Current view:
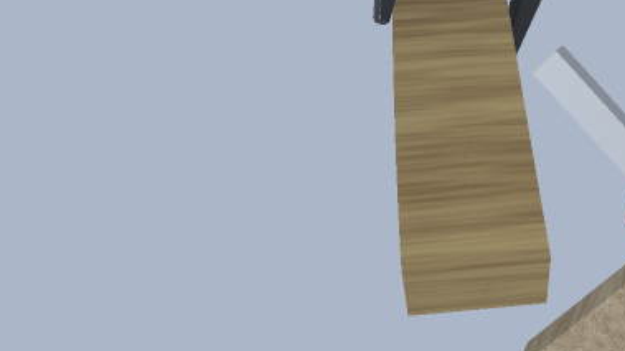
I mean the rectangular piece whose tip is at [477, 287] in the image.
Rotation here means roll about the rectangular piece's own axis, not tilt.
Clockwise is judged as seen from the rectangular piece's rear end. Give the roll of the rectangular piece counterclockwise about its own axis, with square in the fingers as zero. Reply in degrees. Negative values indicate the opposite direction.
-27
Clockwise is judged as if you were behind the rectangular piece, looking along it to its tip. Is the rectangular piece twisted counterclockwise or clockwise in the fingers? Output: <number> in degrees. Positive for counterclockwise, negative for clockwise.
-27
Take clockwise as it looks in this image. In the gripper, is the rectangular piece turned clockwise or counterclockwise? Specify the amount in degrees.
counterclockwise, 27°
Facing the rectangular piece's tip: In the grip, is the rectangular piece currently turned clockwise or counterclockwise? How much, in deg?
counterclockwise, 27°
